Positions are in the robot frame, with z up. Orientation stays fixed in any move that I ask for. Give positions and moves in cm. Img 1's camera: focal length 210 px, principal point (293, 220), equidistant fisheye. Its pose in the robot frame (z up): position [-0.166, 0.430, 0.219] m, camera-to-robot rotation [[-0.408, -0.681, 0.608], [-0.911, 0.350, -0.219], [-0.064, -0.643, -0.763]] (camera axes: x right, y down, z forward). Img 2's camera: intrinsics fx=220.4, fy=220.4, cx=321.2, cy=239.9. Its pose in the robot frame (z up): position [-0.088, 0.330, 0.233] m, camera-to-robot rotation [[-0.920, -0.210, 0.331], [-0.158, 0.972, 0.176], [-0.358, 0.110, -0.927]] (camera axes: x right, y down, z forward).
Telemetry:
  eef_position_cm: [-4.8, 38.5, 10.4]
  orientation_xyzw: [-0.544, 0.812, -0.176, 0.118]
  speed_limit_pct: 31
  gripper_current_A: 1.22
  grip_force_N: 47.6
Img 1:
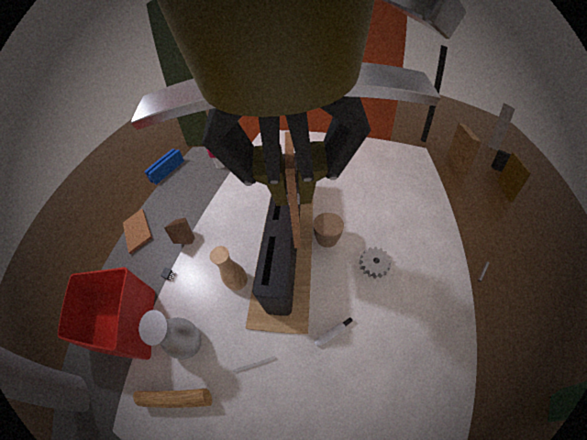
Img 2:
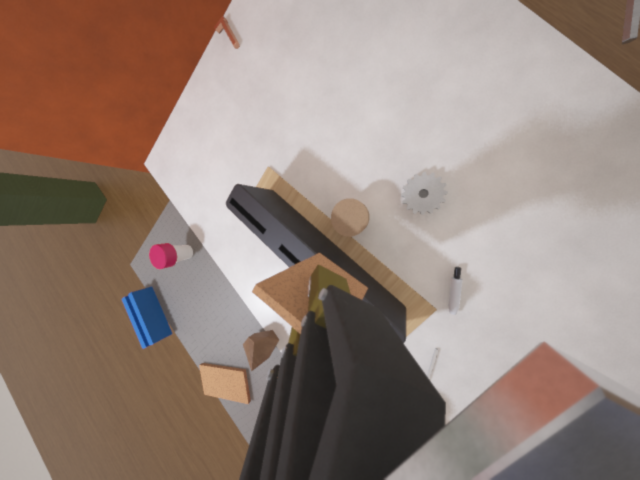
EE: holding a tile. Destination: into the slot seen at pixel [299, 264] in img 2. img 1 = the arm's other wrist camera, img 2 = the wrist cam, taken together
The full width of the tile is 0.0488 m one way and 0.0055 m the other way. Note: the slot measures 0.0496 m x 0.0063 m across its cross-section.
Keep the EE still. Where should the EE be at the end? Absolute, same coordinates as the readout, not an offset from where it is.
[-4.8, 38.5, 10.4]

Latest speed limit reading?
31%
